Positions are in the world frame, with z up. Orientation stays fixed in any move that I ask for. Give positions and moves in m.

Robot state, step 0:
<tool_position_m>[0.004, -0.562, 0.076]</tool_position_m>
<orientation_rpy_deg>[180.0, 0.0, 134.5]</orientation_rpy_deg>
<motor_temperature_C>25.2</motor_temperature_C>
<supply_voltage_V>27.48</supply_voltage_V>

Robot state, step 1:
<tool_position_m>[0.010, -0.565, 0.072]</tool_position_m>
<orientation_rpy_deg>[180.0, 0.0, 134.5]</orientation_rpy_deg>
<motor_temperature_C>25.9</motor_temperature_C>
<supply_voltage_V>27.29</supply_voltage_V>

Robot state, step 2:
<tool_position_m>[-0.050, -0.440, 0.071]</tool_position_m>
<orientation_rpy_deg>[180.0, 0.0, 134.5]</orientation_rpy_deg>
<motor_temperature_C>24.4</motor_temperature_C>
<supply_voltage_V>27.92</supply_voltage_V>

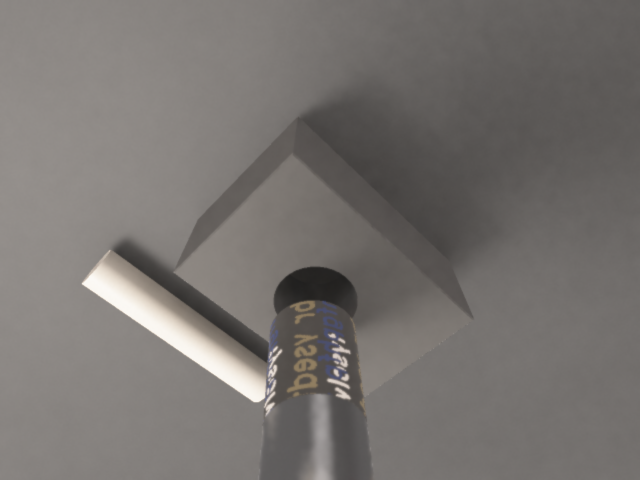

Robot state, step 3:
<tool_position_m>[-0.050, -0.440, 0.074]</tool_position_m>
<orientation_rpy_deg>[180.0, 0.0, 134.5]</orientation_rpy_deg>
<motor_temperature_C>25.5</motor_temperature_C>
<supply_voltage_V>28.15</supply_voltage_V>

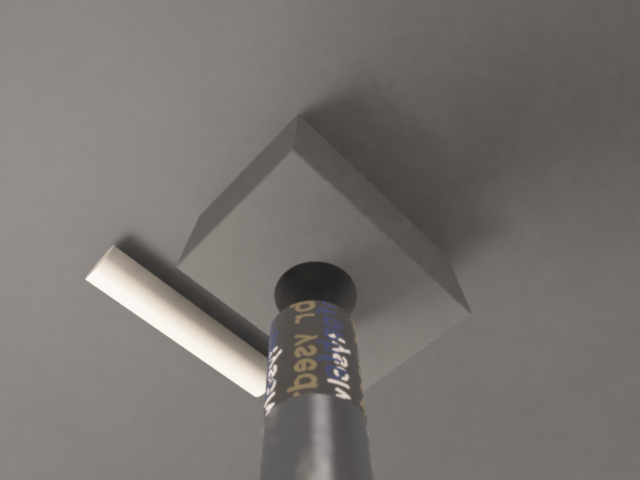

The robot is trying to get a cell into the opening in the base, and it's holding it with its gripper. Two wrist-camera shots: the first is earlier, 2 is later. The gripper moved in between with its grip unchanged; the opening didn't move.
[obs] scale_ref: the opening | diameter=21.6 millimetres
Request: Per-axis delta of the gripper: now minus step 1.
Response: [-0.060, 0.125, 0.002]

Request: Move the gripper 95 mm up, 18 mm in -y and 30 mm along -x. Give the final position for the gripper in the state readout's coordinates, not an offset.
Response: [-0.080, -0.458, 0.169]

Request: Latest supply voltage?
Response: 28.15 V
